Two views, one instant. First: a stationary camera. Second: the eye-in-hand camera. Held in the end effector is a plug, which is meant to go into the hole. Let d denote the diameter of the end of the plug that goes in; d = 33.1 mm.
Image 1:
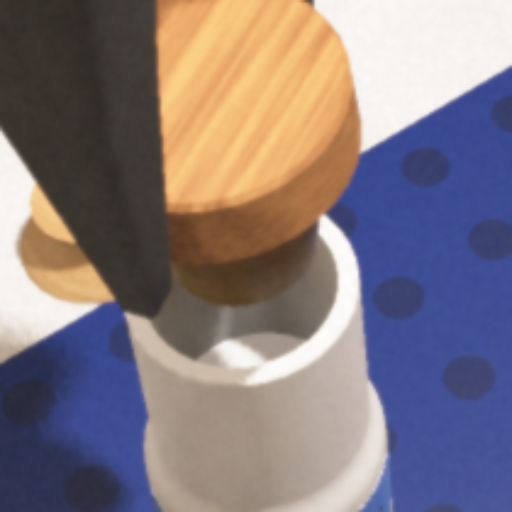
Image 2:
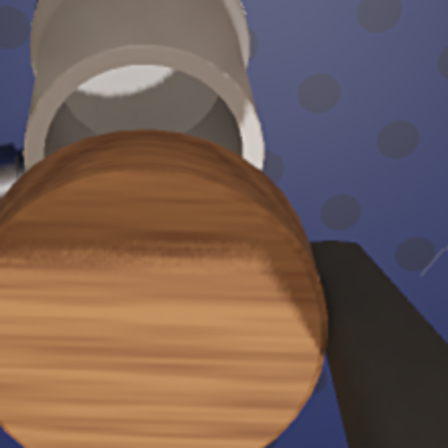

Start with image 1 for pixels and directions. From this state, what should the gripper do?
Swing the plug's back end 4° right, pivoting on its leading end. Move the plug 1.5 mm left and 1.0 mm away from the camera. Then slide it straight in.
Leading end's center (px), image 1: (244, 244)
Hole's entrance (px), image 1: (241, 284)
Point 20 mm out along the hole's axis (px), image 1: (230, 215)
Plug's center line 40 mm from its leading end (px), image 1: (203, 93)
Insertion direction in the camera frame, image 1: [-0.02, 0.65, 0.76]
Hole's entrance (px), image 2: (143, 158)
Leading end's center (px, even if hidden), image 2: (145, 203)
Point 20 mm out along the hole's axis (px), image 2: (146, 217)
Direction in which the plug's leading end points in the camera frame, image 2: [0.01, -0.42, 0.91]
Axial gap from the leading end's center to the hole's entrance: 12.6 mm
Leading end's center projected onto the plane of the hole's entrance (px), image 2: (143, 167)
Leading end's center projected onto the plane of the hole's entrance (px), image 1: (250, 287)
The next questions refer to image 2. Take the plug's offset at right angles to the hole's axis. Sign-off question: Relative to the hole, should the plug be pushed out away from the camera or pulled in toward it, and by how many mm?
In toward the camera, 1.7 mm
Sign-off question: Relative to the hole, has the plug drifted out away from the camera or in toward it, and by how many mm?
Out away from the camera, 1.7 mm
